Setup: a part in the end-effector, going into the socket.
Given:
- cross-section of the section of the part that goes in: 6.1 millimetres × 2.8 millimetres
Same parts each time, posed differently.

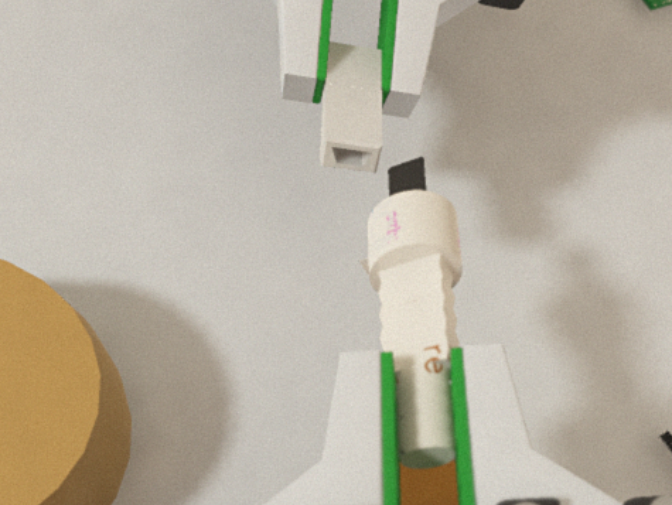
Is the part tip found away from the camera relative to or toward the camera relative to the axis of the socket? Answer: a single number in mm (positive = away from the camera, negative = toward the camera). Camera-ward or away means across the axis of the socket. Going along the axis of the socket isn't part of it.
+1.7
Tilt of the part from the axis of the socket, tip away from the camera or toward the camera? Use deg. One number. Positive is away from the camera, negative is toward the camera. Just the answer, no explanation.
+1
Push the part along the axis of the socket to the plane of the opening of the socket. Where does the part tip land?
(408, 165)
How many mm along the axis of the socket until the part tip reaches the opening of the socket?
0.4 mm

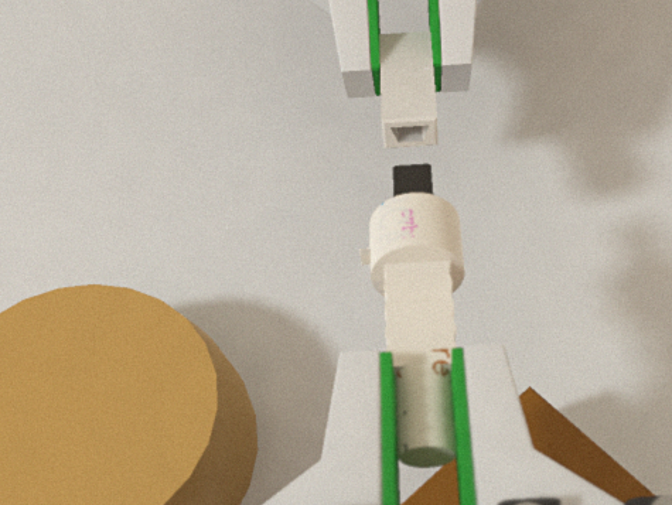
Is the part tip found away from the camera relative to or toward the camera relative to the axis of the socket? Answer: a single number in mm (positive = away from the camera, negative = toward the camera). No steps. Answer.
0.0
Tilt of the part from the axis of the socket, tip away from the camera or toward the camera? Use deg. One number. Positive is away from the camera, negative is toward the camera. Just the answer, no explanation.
0
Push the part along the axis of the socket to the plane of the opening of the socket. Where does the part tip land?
(410, 134)
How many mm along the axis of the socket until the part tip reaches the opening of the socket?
8.8 mm

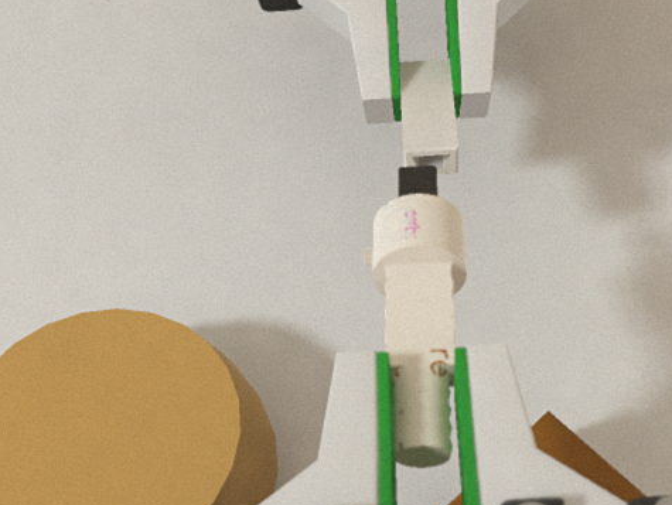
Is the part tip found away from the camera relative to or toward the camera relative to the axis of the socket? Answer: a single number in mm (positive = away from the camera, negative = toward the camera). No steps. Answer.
-3.5
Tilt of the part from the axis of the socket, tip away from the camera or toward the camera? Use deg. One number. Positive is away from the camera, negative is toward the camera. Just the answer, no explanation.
+1
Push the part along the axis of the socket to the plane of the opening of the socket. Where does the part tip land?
(416, 146)
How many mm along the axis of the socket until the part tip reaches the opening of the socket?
6.1 mm
